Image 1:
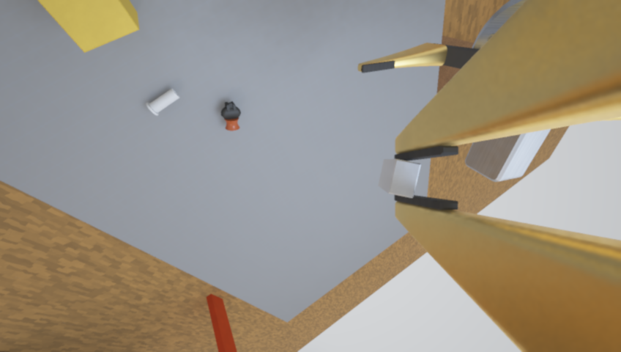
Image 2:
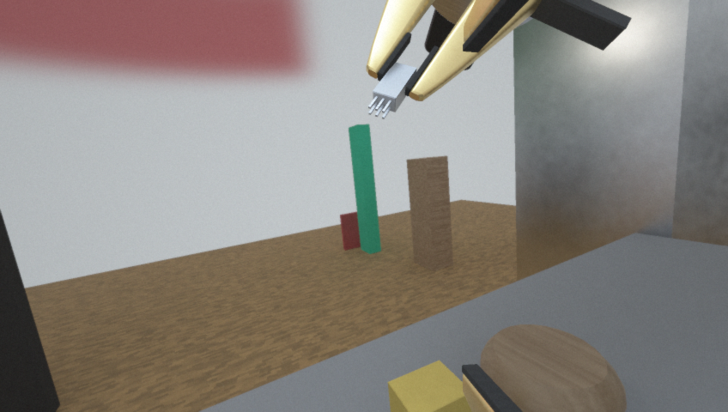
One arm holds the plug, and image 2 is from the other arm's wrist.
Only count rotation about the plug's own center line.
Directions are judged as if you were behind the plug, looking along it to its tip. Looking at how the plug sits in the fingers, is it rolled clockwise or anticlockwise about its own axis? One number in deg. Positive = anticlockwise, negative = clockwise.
-11
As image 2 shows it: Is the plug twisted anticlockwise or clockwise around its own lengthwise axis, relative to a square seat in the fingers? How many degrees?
11° anticlockwise
